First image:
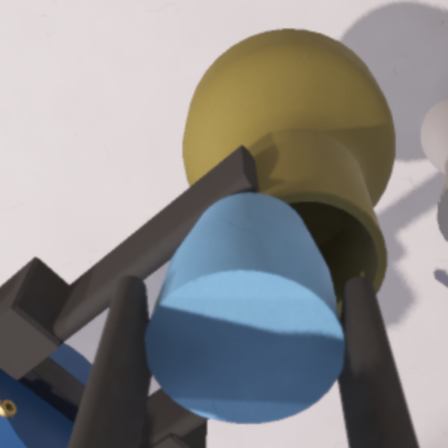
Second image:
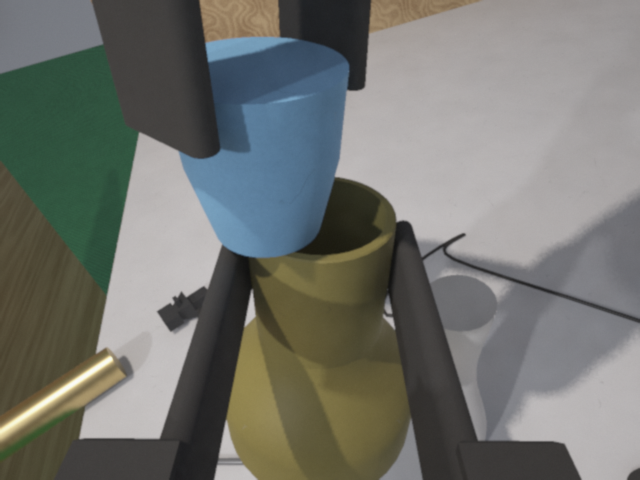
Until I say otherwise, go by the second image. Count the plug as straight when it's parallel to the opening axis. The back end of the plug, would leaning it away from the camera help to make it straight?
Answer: Yes

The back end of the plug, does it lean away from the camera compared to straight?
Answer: No

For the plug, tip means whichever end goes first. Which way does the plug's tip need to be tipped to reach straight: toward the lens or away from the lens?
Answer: Toward the lens, by 3°.

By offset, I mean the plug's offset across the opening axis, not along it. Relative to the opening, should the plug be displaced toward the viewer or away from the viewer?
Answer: Away from the viewer

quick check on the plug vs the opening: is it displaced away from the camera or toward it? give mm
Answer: toward the camera, 4 mm

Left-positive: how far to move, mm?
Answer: -13 mm

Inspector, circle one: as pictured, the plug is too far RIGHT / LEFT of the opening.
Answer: Left

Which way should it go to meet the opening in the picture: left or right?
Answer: Right
